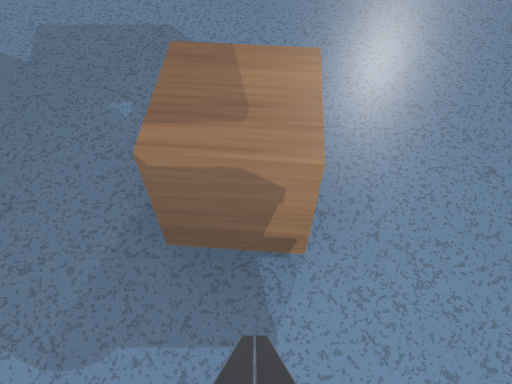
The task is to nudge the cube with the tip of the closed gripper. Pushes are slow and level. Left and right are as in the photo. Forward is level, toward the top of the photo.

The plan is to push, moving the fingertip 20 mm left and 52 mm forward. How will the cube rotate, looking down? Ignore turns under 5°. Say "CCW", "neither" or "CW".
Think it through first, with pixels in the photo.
The push goes from [254, 364] to [191, 193].
In the photo, it goes mostly up.
The center of mass is at [239, 151]. Projected to the push's height, it's at [240, 159].
The push's line passes left of the center of mass.
Pushing up, left of the center of mass, turns it clockwise.
Answer: CW
